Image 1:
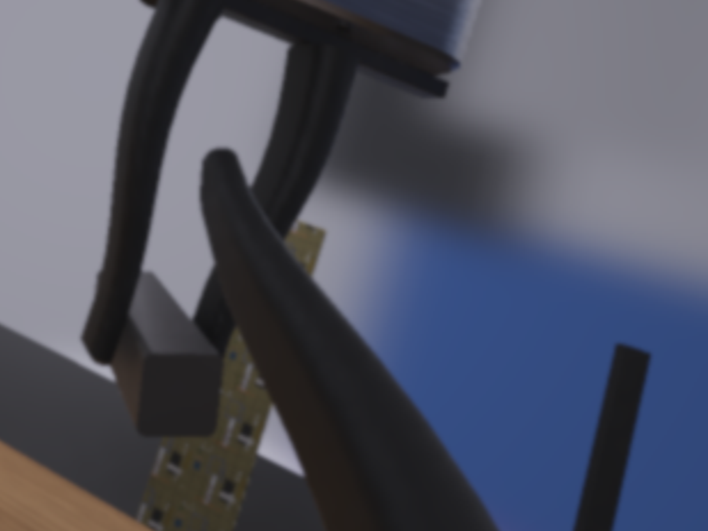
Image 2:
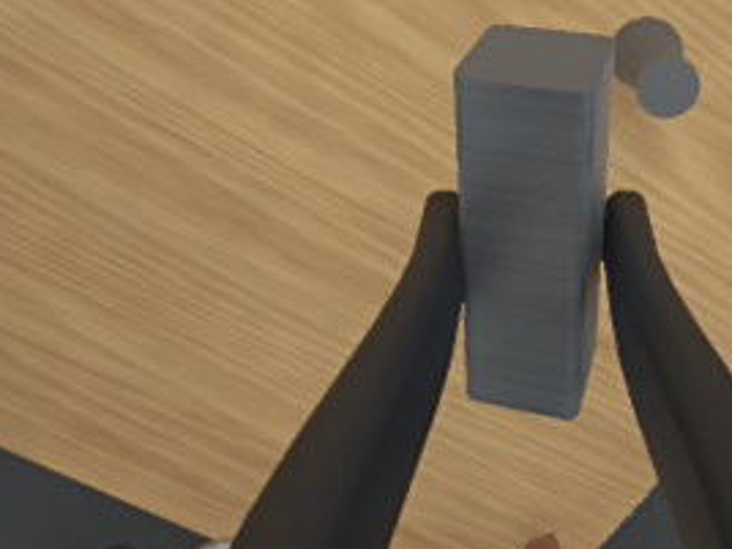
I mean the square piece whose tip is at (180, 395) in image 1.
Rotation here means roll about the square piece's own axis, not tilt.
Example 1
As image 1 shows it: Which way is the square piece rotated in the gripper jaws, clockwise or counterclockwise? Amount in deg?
Counterclockwise, 14°
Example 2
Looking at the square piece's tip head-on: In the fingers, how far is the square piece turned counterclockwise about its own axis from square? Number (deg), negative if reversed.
+14
